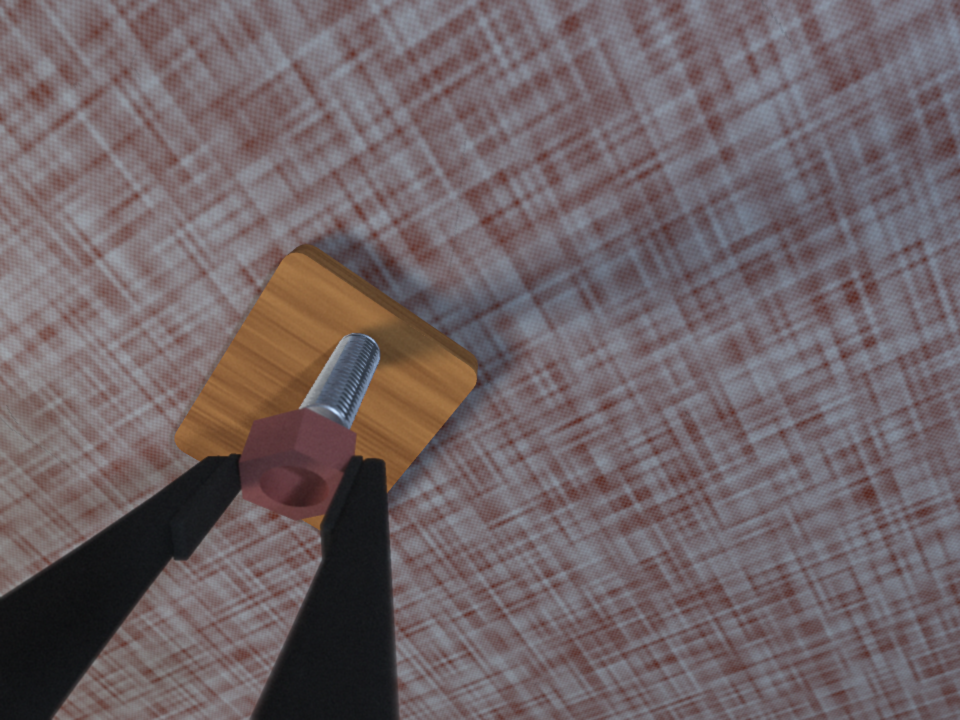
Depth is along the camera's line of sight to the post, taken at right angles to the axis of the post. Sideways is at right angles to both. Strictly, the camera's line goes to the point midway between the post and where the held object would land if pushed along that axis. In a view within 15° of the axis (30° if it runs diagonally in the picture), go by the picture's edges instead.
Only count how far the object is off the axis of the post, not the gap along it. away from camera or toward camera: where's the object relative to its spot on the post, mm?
toward camera, 1 mm

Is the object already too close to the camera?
Yes

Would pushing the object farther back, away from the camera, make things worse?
No

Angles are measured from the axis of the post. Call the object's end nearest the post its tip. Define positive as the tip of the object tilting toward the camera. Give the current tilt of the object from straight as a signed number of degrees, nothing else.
15.7

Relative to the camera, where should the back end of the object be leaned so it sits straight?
Toward the camera

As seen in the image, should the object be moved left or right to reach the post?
Right

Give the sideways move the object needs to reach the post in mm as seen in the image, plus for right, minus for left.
+1 mm

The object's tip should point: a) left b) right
b

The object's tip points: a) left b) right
a
